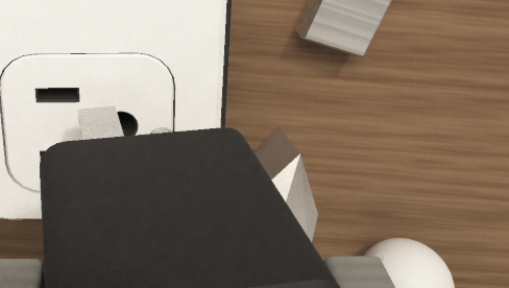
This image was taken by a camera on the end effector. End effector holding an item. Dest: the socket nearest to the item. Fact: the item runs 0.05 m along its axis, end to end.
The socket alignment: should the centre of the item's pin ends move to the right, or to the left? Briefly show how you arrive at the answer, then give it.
Leading end at [126, 140], socket at [88, 126]
Gap along the axis ≈ 4.0 mm
Pushed straight in, it lands at [126, 129]
Its miss has a component of 38.9 px to the right
Scale that way ≈ 5.6 px/mm
Offset = 38.9 / 5.6 = 6.9 mm
Answer: left

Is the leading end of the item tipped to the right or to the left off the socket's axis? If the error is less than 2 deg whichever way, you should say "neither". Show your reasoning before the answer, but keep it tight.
Leading end at [126, 140]
30 mm back along its center line: [162, 258]
If it were straight, that would be at [127, 262]
The difference has a component of 34.7 px to the right
At about 7.73 px/mm, that's 34.7 / 7.73 = 4.5 mm
Its tail end leans asin(4.5 / 30) = 9° that way, so its leading end points to the left
Answer: left

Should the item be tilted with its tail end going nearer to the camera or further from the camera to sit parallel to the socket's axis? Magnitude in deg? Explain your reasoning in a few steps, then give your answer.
Leading end at [126, 140]
30 mm back along its center line: [162, 258]
If it were straight, that would be at [127, 262]
The difference has a component of 3.5 px nearer to the camera
At about 6.18 px/mm, that's 3.5 / 6.18 = 0.6 mm
Its tail end leans asin(0.6 / 30) = 1° that way, so its leading end points further from the camera
Answer: 1 deg further

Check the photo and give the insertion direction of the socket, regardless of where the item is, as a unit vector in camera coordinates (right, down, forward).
[0.01, -0.37, 0.93]

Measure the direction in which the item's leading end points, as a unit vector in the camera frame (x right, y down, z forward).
[-0.15, -0.36, 0.92]

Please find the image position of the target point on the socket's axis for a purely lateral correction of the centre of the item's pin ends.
[86, 138]

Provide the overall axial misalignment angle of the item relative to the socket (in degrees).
9
